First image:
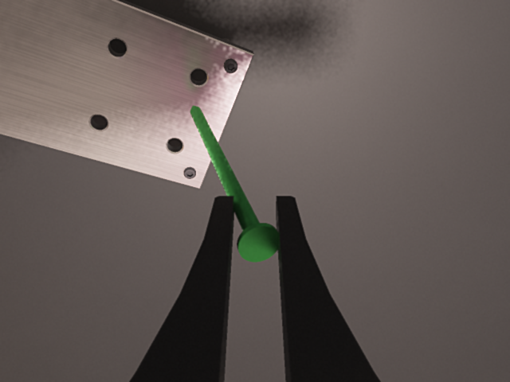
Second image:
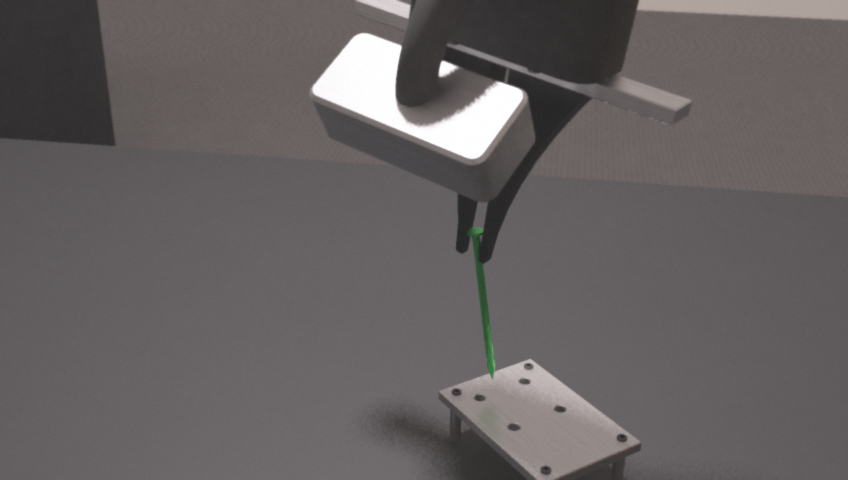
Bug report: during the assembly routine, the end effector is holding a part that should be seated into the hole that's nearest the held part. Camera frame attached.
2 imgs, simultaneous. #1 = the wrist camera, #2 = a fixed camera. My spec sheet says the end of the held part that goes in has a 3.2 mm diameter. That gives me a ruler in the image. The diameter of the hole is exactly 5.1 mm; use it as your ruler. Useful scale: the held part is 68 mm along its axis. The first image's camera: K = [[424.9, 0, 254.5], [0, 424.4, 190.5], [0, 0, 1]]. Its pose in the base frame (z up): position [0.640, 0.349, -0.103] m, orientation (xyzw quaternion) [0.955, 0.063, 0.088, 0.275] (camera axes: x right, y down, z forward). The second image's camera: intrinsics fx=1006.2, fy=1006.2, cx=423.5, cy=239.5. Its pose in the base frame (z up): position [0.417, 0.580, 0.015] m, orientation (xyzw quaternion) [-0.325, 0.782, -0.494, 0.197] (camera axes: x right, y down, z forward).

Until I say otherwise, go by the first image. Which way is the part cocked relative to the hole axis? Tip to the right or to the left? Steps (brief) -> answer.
Tip at (193, 106)
50 mm back along its center line: (233, 189)
If it were straight, that would be at (196, 200)
The difference has a component of 37.6 px to the right
At about 5.14 px/mm, that's 37.6 / 5.14 = 7.3 mm
Its back end leans asin(7.3 / 50) = 8° that way, so its tip points to the left
Answer: Left

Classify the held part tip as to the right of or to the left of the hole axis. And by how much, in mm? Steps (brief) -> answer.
Tip at (193, 106), hole at (198, 77)
Gap along the axis ≈ 6.9 mm
Pushed straight in, it lands at (192, 97)
Its miss has a component of 6.9 px to the left
Scale that way ≈ 3.33 px/mm
Offset = 6.9 / 3.33 = 2.1 mm
Answer: Left, 2.1 mm

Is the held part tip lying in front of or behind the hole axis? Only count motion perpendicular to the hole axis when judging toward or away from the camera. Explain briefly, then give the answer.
The first image: tip at (193, 106), hole at (198, 77)
The second image: tip at (492, 378), hole at (479, 397)
Let g be the gap along the axis, d the offset away from the first image's camera, and s the offset to the right in the first image
s ≈ -2.1 mm
In the first image it looks 8.0 mm out along the axis: 0.3 g + 0.95 d + 0.02 s = 8.0
In the second image it looks 8.0 mm out along the axis: 0.82 g + 0.48 d + 0.3 s = 8.0
Solving: g = 6.8 mm, d = 6.3 mm
Answer: Behind

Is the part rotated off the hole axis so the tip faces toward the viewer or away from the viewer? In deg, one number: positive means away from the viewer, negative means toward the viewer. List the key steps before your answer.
Tip at (193, 106)
50 mm back along its center line: (233, 189)
If it were straight, that would be at (196, 200)
The difference has a component of 8.1 px toward the viewer
At about 4.28 px/mm, that's 8.1 / 4.28 = 1.9 mm
Its back end leans asin(1.9 / 50) = 2° that way, so its tip points away from the viewer
Answer: 2
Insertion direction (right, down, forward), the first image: [-0.13, -0.54, 0.83]
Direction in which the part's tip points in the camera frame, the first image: [-0.28, -0.49, 0.83]
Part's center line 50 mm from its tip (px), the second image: (480, 272)
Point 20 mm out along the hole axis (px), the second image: (481, 357)
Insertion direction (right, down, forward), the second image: [-0.01, 0.90, 0.43]
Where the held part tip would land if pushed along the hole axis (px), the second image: (491, 392)

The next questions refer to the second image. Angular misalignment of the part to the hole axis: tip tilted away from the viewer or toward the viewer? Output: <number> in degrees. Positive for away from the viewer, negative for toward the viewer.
-3

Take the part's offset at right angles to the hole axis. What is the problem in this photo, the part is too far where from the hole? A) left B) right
B

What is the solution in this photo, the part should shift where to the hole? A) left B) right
A
